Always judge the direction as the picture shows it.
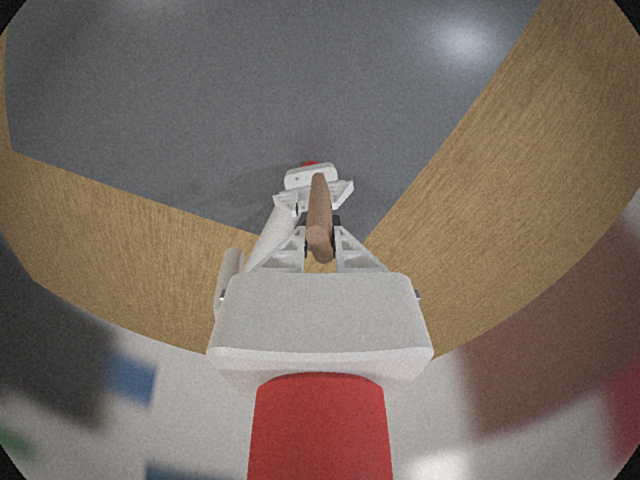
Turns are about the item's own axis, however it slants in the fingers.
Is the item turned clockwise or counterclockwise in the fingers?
Counterclockwise
